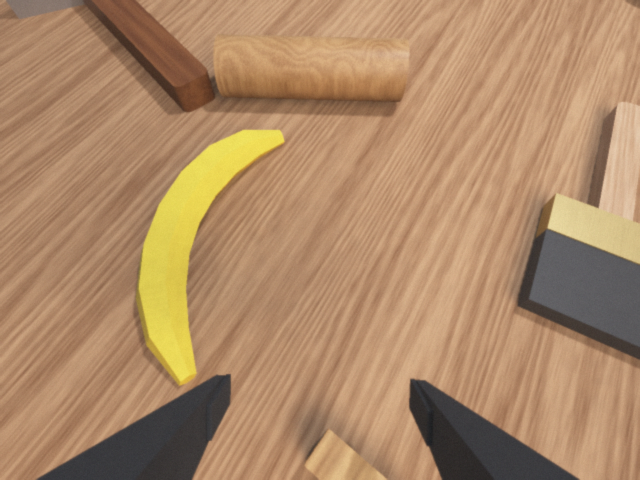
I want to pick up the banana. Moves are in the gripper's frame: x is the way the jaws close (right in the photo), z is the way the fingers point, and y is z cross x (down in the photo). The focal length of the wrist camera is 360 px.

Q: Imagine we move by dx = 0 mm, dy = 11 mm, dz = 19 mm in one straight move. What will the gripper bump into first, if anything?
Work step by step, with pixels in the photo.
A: Path of the gripper's tip: [319, 390] to [319, 395]
Height above the table: 52 mm to 30 mm
Nothing is in the way.
Answer: Nothing

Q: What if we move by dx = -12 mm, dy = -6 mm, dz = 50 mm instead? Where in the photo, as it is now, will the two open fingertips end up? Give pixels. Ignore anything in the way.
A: [233, 328] and [360, 331]

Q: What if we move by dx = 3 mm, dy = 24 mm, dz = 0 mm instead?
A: [238, 457] and [414, 462]

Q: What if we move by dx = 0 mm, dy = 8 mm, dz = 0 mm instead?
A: [230, 410] and [408, 414]

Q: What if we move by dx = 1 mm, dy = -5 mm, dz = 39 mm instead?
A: [256, 338] and [391, 342]

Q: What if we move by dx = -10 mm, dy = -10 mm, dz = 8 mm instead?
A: [209, 350] and [377, 354]

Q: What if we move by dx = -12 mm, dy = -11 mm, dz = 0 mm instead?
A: [197, 356] and [376, 360]

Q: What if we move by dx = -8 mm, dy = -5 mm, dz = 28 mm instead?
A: [230, 345] and [375, 349]

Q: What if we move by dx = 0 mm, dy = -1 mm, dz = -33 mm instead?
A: [198, 443] and [440, 449]
